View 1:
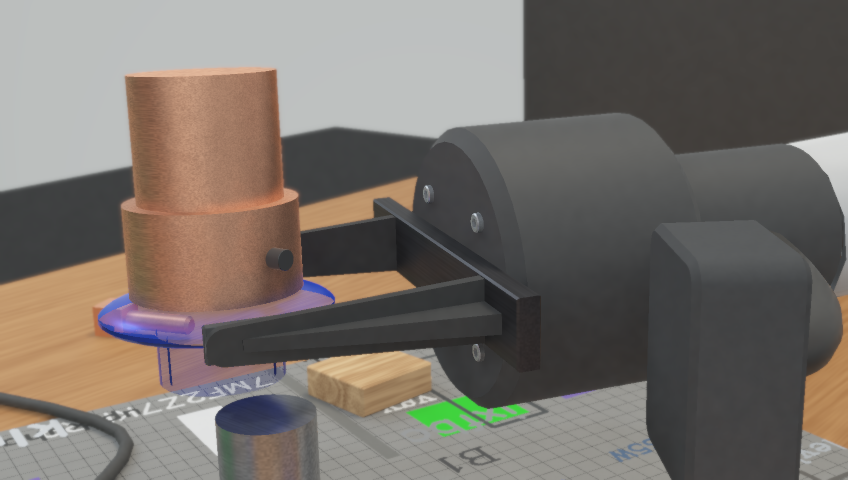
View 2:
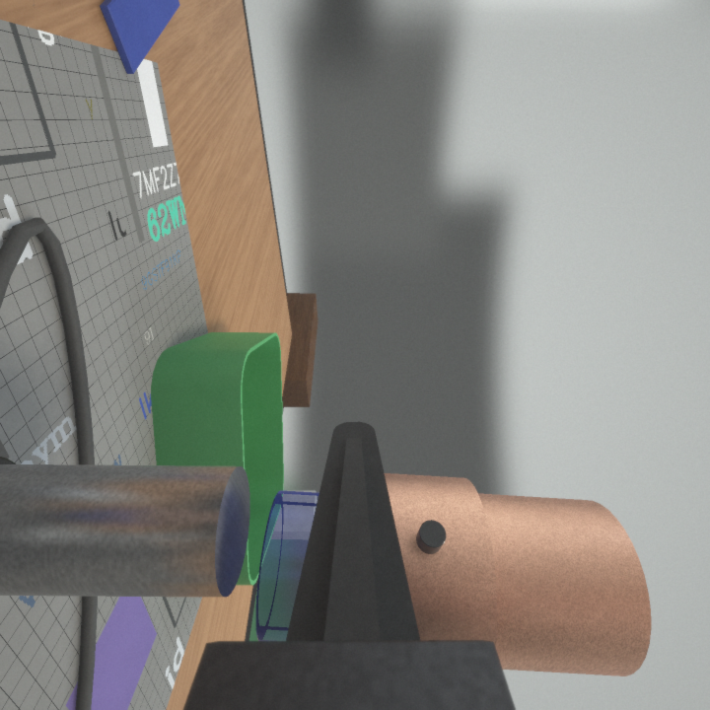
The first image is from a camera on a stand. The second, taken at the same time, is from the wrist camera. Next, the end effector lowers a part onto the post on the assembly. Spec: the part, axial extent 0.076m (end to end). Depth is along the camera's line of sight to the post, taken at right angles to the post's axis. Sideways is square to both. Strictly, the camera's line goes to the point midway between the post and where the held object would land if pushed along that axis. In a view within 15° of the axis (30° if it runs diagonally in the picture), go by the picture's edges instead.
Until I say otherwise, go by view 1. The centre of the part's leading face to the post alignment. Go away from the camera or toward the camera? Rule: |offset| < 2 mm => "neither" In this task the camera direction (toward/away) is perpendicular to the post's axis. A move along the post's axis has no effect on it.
Toward

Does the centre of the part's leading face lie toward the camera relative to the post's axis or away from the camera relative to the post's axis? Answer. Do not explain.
Away
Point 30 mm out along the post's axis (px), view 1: (258, 295)
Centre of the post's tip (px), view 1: (266, 413)
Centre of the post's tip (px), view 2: (235, 528)
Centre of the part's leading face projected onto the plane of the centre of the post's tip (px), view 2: (248, 561)
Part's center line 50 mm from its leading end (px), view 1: (209, 178)
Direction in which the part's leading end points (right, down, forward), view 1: [0.03, 0.98, 0.20]
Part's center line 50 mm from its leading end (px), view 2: (486, 574)
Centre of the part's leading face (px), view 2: (271, 561)
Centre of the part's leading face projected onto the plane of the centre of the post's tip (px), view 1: (225, 395)
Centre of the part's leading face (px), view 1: (223, 376)

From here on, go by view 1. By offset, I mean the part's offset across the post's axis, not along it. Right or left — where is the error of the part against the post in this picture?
Left

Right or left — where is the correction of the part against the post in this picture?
Right
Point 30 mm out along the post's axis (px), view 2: (382, 529)
